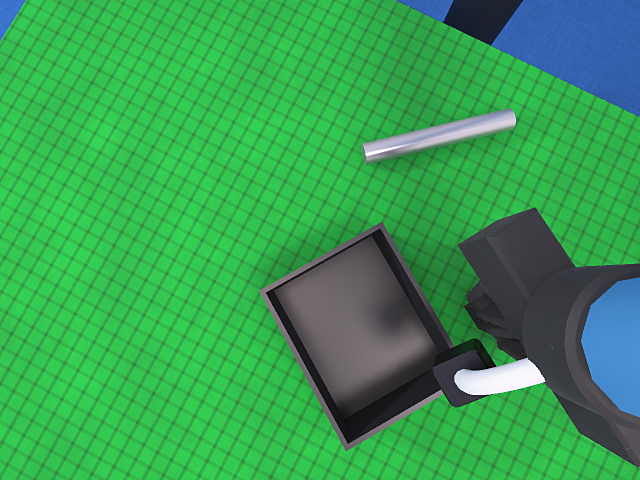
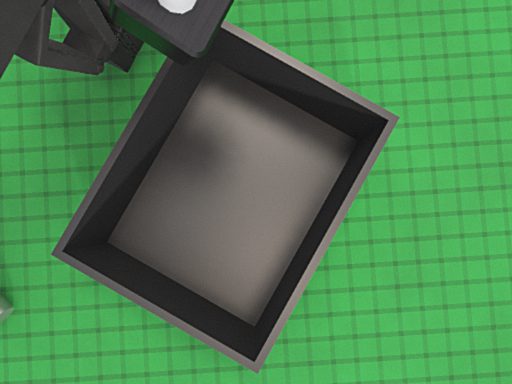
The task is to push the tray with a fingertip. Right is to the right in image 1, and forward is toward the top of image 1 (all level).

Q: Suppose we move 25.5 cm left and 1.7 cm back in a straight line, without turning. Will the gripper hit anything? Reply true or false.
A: true
